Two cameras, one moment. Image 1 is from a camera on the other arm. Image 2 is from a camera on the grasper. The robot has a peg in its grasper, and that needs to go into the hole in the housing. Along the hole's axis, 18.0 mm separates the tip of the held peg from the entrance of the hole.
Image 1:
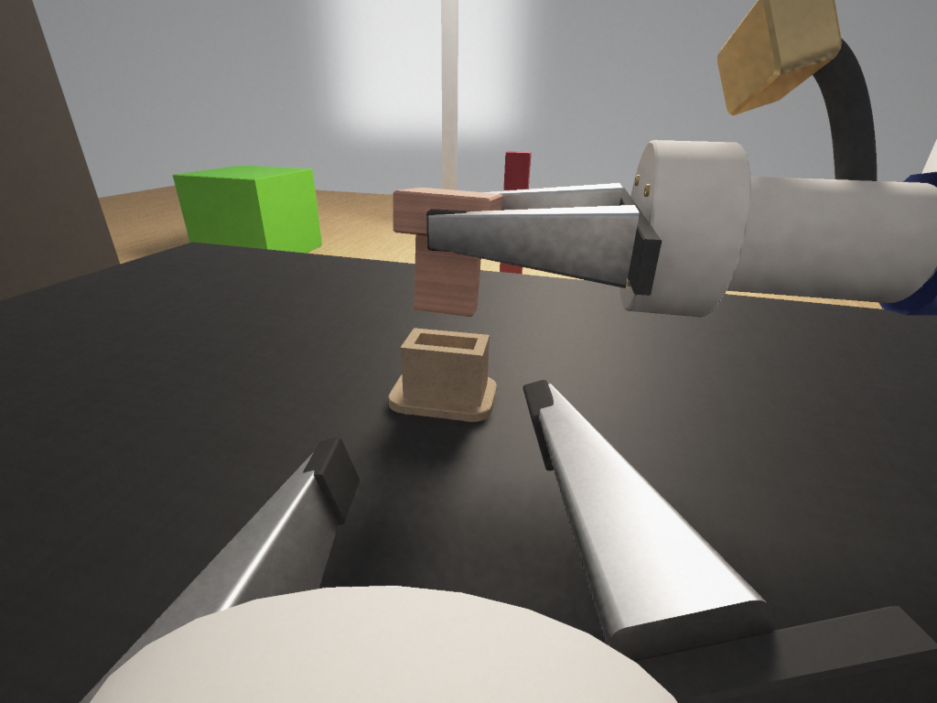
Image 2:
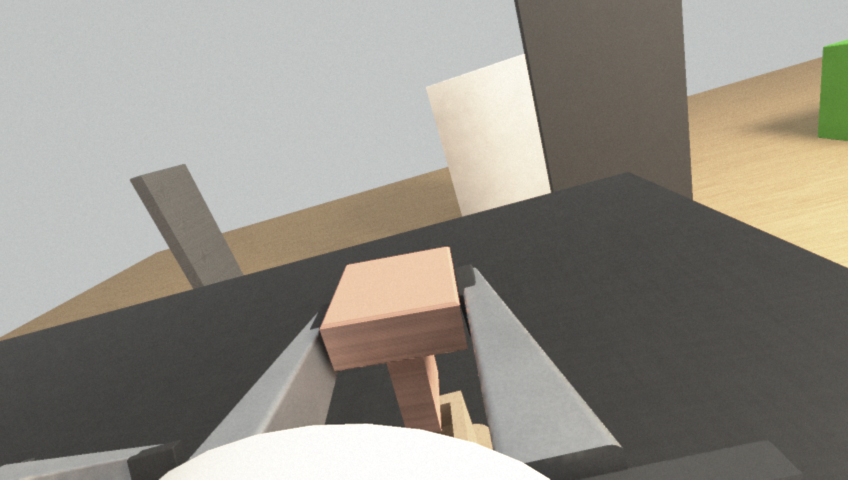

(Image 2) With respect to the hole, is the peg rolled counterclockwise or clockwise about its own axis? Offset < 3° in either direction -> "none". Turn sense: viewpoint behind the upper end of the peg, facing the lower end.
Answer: none
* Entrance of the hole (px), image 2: [437, 434]
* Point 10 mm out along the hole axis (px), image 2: [431, 417]
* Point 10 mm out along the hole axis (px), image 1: [446, 324]
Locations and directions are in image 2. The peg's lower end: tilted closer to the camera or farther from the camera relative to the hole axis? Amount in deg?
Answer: 3° farther
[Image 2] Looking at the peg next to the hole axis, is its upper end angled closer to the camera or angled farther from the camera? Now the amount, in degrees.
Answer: 3° closer
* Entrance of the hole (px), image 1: [446, 341]
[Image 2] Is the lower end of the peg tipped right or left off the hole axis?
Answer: Left
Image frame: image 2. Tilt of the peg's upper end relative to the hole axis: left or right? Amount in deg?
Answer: 5° right
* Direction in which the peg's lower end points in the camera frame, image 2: [0.19, 0.91, 0.37]
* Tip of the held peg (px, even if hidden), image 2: [424, 403]
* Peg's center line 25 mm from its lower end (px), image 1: [448, 263]
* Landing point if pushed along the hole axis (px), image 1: [445, 341]
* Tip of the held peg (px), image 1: [445, 310]
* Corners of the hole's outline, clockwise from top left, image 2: [421, 409], [450, 402], [457, 465], [422, 473]
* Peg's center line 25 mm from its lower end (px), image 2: [412, 356]
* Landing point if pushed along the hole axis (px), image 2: [436, 434]
